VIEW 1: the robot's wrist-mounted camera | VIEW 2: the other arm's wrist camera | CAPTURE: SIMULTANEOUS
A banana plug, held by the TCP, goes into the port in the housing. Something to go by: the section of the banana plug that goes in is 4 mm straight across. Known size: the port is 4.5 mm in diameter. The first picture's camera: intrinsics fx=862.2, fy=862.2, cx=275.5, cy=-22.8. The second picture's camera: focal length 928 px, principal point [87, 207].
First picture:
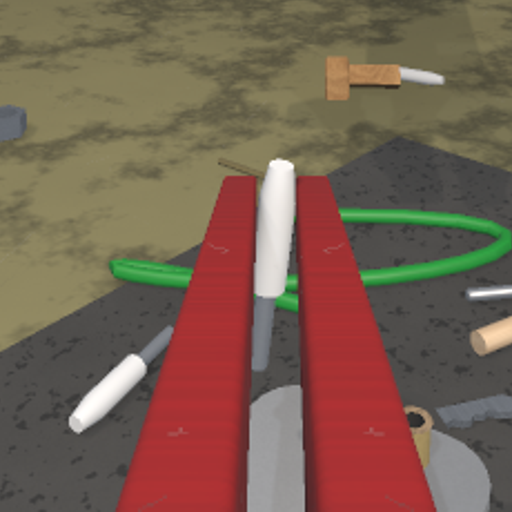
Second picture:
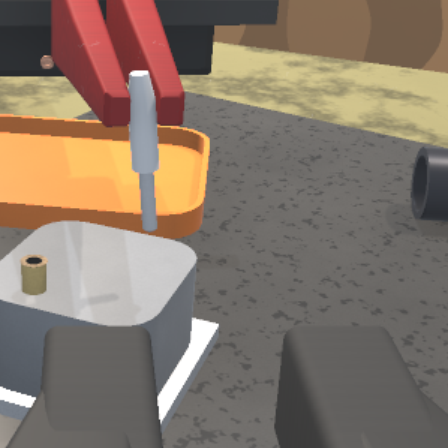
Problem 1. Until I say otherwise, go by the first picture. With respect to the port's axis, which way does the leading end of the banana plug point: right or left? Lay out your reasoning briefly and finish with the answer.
Leading end at [257, 366]
30 mm back along its center line: [273, 231]
If it were straight, that would be at [256, 230]
The difference has a component of 17.0 px right
At about 5.19 px/mm, that's 17.0 / 5.19 = 3.3 mm
Its upper end leans asin(3.3 / 30) = 6° that way, so its leading end points left
So: Left
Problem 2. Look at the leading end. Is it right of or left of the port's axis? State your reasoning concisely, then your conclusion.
Leading end at [257, 366], port at [413, 420]
Gap along the axis ≈ 10.0 mm
Pushed straight in, it lands at [257, 409]
Its miss has a component of 156.4 px left
Scale that way ≈ 5.0 px/mm
Offset = 156.4 / 5.0 = 31.3 mm
So: Left
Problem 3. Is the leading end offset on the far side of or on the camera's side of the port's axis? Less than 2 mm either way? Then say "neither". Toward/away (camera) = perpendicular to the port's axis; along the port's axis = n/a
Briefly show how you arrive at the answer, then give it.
The first picture: leading end at [257, 366], port at [413, 420]
The second picture: leading end at [150, 229], port at [33, 260]
Let g be the gap along the axis, d the offset away from the first picture's camera, and s the offset to the right in the first picture
s ≈ -31.3 mm
In the first picture it looks 5.9 mm out along the axis: 0.77 g + 0.64 d + 0.07 s = 5.9
In the second picture it looks 8.1 mm out along the axis: 0.89 g - 0.46 d + 0.01 s = 8.1
Solving: g = 9.9 mm, d = 0.8 mm
So: neither
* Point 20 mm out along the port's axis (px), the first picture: [417, 331]
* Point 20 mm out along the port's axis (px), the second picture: [33, 193]
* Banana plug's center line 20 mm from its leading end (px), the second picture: [145, 161]
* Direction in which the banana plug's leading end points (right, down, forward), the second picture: [0.09, 0.90, 0.42]
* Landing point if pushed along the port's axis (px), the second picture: [148, 262]
